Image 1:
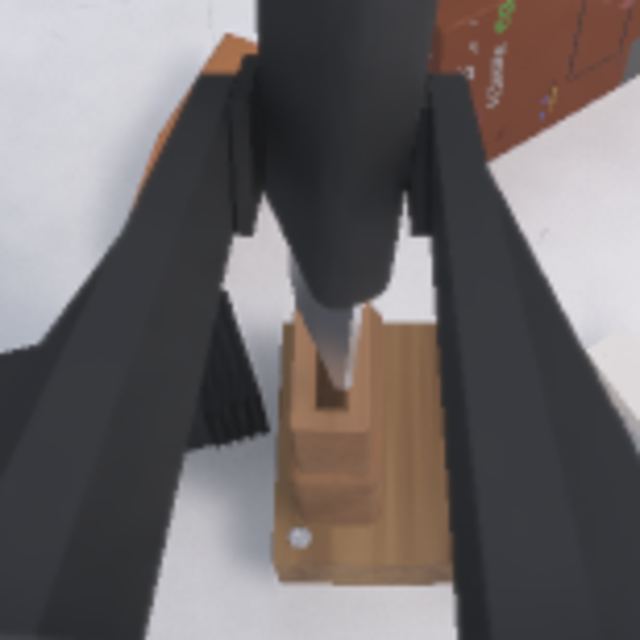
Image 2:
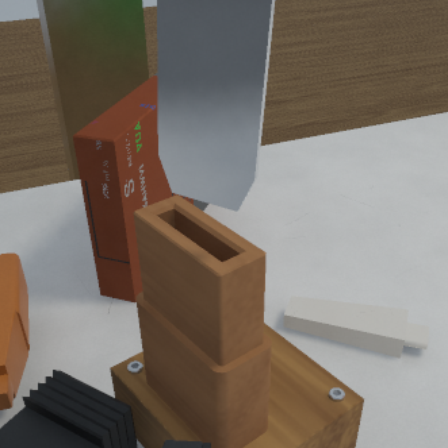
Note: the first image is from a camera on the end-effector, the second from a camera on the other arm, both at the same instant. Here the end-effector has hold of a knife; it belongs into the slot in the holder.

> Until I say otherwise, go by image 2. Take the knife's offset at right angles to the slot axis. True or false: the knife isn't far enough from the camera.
True
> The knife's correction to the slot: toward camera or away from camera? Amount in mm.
Away from camera, 6 mm.
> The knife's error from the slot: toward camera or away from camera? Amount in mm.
Toward camera, 6 mm.
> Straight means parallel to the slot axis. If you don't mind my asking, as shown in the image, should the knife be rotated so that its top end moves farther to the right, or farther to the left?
Its top end should move 4° farther to the left.
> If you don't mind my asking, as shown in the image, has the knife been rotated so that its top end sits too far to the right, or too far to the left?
Its top end sits 4° too far to the right.
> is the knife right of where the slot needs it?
yes
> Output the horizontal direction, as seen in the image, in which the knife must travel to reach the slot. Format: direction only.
left
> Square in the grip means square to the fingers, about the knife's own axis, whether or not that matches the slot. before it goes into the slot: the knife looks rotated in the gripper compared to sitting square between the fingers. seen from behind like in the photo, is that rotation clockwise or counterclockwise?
counterclockwise
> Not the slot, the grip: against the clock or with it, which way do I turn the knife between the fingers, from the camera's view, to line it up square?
with
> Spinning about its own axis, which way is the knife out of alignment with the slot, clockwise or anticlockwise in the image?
It's out anticlockwise.
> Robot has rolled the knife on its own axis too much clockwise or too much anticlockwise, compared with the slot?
anticlockwise
